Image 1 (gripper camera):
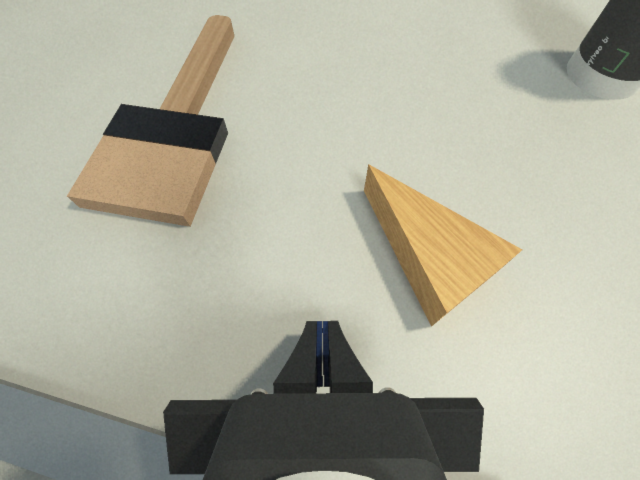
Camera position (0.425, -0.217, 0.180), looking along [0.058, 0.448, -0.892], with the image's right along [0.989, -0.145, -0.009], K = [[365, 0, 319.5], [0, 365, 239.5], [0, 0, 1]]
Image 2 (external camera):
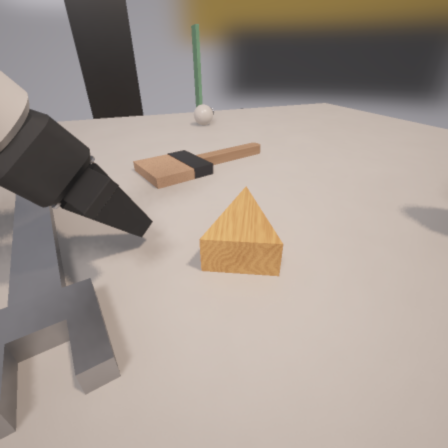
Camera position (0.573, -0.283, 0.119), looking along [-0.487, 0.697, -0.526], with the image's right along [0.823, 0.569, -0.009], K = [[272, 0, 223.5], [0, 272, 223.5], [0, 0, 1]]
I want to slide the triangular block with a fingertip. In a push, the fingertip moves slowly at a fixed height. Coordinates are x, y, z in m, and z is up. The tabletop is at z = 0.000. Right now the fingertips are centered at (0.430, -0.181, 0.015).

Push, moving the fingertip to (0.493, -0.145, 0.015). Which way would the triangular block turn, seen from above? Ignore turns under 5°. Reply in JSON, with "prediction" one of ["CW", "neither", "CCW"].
{"prediction": "neither"}
